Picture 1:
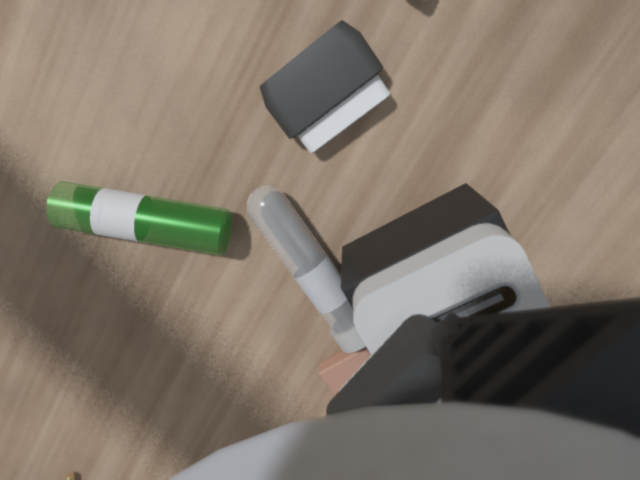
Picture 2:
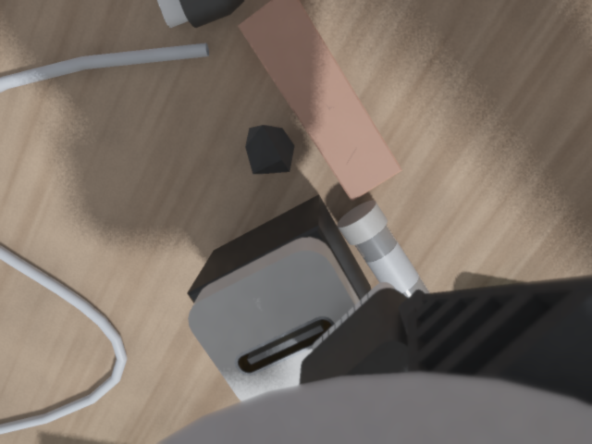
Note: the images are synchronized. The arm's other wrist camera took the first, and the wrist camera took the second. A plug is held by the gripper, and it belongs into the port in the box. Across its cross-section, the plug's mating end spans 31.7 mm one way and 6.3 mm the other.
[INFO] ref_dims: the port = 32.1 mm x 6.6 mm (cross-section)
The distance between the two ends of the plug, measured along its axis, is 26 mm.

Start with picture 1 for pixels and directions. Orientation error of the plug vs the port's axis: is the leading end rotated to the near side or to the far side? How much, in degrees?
far side, 5°
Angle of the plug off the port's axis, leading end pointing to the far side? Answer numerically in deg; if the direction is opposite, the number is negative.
5
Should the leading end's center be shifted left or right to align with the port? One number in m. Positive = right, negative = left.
0.0222
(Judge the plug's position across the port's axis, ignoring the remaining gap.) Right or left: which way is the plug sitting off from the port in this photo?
left
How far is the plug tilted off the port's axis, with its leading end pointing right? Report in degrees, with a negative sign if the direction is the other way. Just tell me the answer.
-3
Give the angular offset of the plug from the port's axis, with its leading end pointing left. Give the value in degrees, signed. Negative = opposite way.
3
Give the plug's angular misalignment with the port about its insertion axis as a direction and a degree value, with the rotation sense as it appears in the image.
anticlockwise 21 deg
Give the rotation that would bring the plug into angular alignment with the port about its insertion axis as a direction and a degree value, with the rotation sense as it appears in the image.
clockwise 21 deg
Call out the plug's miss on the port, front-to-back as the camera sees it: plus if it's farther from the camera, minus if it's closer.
+4.9 mm
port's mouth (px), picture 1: (457, 318)
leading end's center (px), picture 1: (381, 360)
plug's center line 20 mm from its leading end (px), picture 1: (388, 400)
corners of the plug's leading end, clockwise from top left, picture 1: (411, 310), (430, 325), (351, 408), (333, 395)
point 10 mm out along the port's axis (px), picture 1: (466, 337)
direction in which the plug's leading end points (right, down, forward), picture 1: [0.03, -0.20, 0.98]
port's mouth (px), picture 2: (284, 346)
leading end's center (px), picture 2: (352, 320)
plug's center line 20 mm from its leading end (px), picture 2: (356, 369)
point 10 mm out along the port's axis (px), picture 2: (282, 367)
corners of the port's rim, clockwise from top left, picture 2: (234, 359), (326, 316), (336, 333), (245, 375)
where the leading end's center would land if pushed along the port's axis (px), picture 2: (352, 315)
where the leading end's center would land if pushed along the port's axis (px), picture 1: (380, 354)
